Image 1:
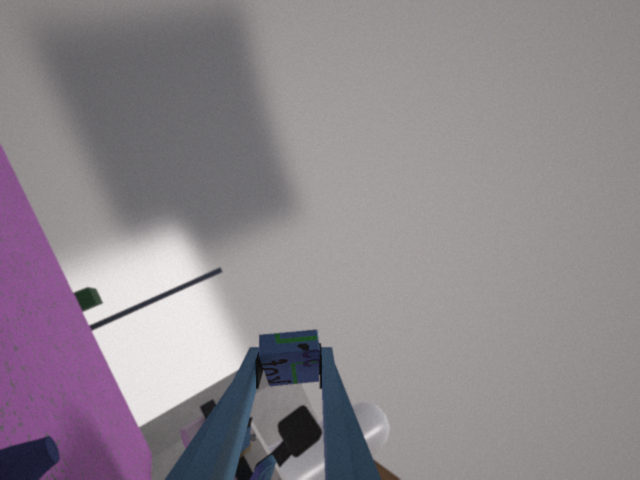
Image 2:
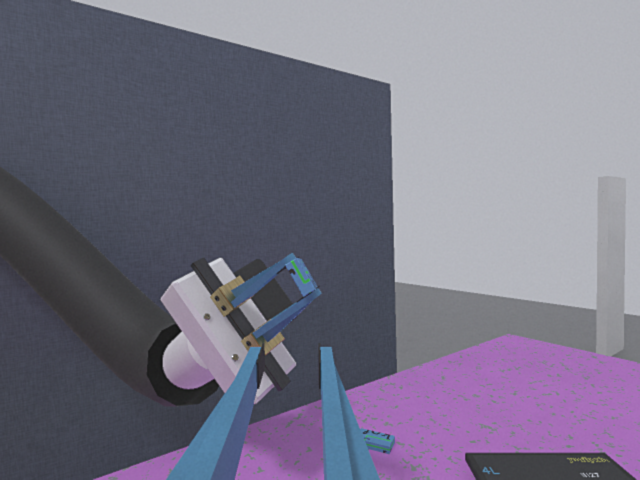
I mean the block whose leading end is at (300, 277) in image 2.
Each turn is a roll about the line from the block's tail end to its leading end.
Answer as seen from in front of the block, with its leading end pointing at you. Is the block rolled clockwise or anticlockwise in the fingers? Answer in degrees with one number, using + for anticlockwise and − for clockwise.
-6

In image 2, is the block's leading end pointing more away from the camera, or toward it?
toward

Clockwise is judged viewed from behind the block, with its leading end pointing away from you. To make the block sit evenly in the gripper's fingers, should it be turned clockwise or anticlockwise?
clockwise

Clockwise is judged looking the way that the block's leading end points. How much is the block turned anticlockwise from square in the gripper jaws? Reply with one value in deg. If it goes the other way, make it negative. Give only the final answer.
+6
